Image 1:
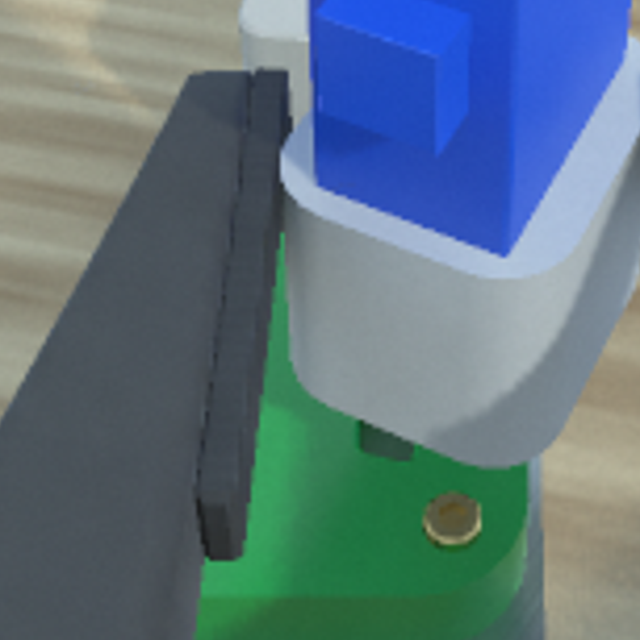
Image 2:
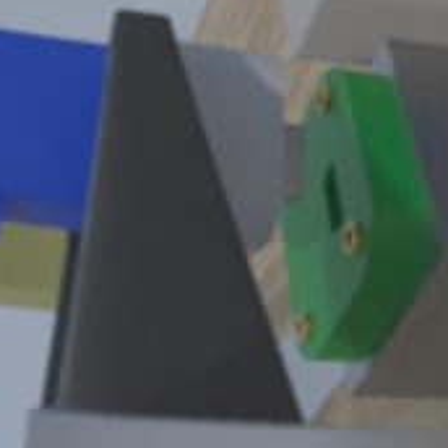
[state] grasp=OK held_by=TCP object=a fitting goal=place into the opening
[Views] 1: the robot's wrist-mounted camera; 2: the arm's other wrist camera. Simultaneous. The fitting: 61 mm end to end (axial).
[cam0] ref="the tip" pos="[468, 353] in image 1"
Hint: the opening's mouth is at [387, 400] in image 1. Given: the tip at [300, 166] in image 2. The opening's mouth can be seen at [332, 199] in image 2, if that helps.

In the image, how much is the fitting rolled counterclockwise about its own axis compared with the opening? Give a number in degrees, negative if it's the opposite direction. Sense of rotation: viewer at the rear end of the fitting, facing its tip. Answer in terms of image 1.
-25

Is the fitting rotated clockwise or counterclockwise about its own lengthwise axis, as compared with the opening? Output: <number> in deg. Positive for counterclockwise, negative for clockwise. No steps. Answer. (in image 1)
-25

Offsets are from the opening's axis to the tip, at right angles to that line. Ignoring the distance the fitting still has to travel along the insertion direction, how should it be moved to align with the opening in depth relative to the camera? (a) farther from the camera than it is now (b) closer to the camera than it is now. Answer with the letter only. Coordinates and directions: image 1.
a

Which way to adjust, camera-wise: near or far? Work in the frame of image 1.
Far.

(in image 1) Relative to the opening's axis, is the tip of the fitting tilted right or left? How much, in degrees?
1° left

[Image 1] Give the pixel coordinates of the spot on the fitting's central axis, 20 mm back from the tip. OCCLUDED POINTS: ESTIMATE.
[474, 167]

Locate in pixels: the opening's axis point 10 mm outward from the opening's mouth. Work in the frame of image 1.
[383, 317]

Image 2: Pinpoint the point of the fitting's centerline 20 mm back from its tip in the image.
[142, 146]

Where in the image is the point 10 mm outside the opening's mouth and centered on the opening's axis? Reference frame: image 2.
[259, 192]

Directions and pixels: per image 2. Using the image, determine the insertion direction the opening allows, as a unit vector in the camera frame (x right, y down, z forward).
[0.99, 0.14, 0.11]

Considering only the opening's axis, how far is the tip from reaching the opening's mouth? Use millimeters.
6.4 mm

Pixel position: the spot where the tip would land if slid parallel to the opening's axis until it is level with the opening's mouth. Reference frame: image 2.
[347, 170]

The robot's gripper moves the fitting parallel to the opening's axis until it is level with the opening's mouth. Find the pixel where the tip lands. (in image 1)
[468, 406]

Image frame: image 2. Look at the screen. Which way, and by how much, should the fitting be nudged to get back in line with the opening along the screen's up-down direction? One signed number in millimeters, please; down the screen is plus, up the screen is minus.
+3.9 mm

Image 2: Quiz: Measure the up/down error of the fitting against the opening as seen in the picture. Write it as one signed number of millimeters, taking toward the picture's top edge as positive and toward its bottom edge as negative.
+3.9 mm

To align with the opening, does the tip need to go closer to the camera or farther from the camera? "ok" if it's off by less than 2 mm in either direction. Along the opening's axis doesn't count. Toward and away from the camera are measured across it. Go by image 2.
Farther

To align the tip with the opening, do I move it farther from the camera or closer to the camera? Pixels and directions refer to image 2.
Farther
